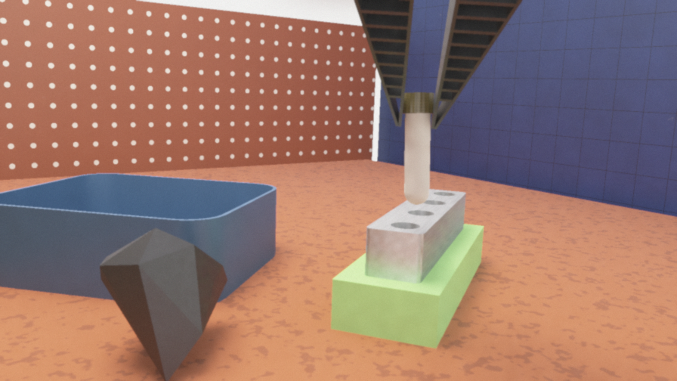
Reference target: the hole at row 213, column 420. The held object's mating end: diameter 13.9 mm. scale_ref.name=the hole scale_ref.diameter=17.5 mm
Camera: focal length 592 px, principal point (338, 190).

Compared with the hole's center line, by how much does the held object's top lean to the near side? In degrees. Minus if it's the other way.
-3.7

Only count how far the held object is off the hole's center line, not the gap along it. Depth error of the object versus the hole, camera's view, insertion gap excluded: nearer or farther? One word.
nearer

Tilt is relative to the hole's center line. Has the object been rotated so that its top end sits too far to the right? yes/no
no

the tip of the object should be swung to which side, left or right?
left

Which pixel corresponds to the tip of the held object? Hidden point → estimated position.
(416, 204)

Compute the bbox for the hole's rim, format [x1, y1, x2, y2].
[407, 210, 434, 215]

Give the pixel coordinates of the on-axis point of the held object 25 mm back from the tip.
(417, 159)

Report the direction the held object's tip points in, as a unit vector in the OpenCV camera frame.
[0.00, 0.99, 0.10]

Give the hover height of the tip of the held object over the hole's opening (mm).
16.5

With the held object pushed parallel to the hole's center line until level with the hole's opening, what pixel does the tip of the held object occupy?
(414, 233)

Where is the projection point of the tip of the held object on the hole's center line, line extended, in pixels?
(422, 188)

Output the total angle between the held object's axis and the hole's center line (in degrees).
4.4
